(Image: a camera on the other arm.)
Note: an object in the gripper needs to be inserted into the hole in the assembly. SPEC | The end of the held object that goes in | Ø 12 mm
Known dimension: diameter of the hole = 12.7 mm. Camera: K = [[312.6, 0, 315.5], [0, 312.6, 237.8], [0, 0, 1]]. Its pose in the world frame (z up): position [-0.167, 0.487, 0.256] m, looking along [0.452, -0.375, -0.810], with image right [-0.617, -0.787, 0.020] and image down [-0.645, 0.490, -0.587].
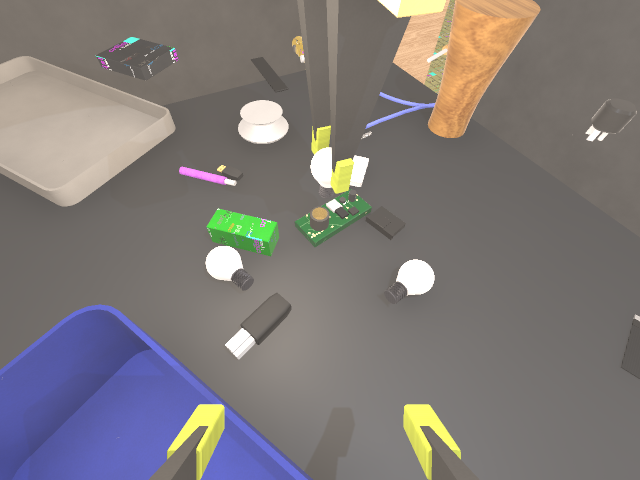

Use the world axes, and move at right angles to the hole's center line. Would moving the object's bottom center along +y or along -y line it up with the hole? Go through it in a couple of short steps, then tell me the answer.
Move right ≈ -4.1 mm, along [-0.66, -0.75, 0.00]
Move to the far side ≈ -3.9 mm, along [0.75, -0.66, 0.00]
y: -4.1 × -0.75 + -3.9 × -0.66 = 5.6 mm
=> +y
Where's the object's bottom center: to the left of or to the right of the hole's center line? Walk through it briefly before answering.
Bottom at x=326, y=192, hole at x=319, y=213
Gap along the axis ≈ 20.0 mm
Pushed straight in, it lands at x=325, y=210
Its miss has a component of 5.1 px right
Scale that way ≈ 1.23 px/mm
Offset = 5.1 / 1.23 = 4.1 mm
=> right
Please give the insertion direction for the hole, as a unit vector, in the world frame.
[0.00, 0.00, -1.00]
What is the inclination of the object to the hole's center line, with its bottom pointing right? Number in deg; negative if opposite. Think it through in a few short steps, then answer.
Bottom at x=326, y=192
30 mm back along its center line: x=329, y=163
If it were straight, that would be at x=328, y=162
The difference has a component of 1.3 px right
At about 1.46 px/mm, that's 1.3 / 1.46 = 0.9 mm
Its top leans asin(0.9 / 30) = 2° that way, so its bottom points left
=> -2
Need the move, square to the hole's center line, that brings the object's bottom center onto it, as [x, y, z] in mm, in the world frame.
[-0.2, 5.7, 0.0]
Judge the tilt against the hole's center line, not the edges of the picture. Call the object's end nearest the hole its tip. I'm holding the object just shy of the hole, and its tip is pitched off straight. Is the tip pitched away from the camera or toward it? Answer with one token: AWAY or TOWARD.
AWAY
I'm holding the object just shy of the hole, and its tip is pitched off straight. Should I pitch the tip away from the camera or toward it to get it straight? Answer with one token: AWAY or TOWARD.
TOWARD
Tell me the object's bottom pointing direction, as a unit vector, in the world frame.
[0.05, -0.01, -1.00]
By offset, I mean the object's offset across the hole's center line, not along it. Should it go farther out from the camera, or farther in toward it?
Farther in toward the camera, 3.9 mm.
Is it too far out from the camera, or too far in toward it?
Too far out from the camera, 3.9 mm.
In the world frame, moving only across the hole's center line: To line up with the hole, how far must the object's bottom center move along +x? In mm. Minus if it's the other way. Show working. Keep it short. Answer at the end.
Move right ≈ -4.1 mm, along [-0.66, -0.75, 0.00]
Move to the far side ≈ -3.9 mm, along [0.75, -0.66, 0.00]
x: -4.1 × -0.66 + -3.9 × 0.75 = -0.2 mm
=> -0.2
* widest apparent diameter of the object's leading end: 15 px
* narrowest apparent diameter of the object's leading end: 11 px
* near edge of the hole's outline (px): x=319, y=219
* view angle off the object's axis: 42°
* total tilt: 3°
